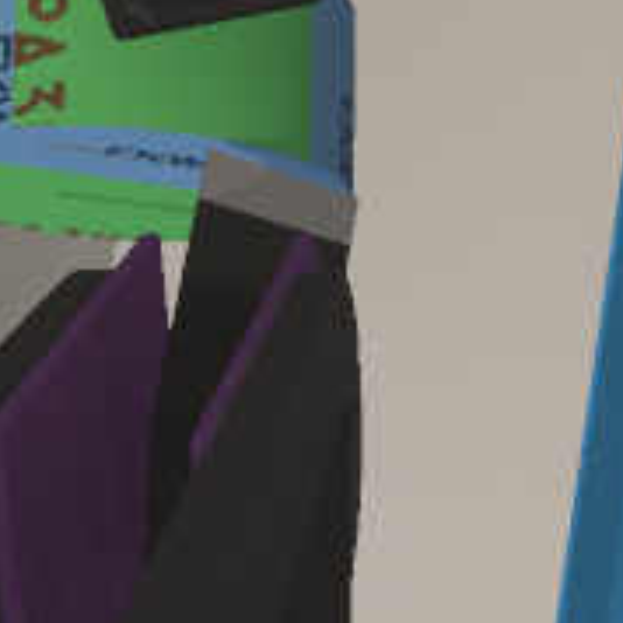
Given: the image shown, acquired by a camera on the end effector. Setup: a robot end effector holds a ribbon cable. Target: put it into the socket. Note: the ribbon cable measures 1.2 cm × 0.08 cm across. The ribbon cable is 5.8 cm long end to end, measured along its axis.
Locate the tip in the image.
(284, 174)
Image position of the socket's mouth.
(140, 205)
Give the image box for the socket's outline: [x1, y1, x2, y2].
[58, 192, 218, 217]
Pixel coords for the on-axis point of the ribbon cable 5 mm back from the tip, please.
(272, 236)
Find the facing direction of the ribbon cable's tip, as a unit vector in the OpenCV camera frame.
[0.13, -0.96, 0.26]
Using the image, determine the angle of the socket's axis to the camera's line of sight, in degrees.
76
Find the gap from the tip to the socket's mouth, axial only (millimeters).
2
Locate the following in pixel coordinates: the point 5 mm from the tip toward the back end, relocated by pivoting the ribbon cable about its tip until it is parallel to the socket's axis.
(283, 239)
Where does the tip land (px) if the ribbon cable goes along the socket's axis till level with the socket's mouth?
(285, 147)
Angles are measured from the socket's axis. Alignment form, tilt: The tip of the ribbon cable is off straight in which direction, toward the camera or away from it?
The tip is off straight by 6° away from the camera.
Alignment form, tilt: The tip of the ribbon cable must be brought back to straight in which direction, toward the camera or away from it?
The tip must be brought back 6° toward the camera.
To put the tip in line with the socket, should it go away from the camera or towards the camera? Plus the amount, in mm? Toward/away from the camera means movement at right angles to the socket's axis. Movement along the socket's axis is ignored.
20 mm away
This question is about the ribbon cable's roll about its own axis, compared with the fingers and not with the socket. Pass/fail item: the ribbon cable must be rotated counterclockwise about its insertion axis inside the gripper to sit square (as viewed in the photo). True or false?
True
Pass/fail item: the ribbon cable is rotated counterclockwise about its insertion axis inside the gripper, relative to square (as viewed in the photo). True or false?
False
